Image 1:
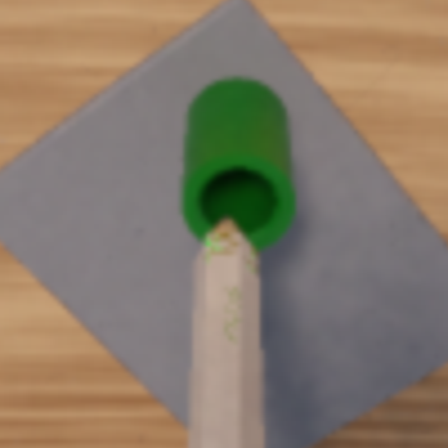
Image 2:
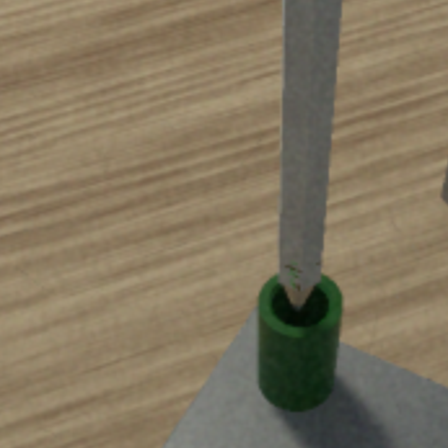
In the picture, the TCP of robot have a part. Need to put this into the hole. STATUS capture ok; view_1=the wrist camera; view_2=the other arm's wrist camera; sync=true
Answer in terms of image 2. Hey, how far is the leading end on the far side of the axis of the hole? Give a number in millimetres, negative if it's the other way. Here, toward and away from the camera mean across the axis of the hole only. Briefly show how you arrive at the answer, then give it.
Image 2: leading end at (297, 308), hole at (300, 301)
Image 1: leading end at (226, 220), hole at (238, 204)
Let g be the gap along the axis, d the offset away from image 2's camera, and s the offset to the right in image 2
s ≈ -0.6 mm
In image 2 it looks -1.6 mm out along the axis: 0.6 g + 0.8 d = -1.6
In image 1 it looks 2.5 mm out along the axis: 0.47 g - 0.77 d + 0.43 s = 2.5
Solving: g = 1.2 mm, d = -2.9 mm
=> -2.9
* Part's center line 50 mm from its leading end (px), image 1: (226, 392)
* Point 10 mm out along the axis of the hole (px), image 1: (238, 234)
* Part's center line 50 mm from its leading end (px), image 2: (305, 138)
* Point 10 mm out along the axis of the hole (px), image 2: (302, 273)
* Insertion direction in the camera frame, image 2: [0.01, 0.56, 0.83]
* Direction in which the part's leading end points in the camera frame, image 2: [0.02, 0.57, 0.82]
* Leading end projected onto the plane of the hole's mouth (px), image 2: (297, 312)
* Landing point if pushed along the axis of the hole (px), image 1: (226, 216)
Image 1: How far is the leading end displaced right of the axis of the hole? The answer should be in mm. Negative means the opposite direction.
-1.9
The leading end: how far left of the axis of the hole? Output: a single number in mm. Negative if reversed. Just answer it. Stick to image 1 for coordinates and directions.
1.9
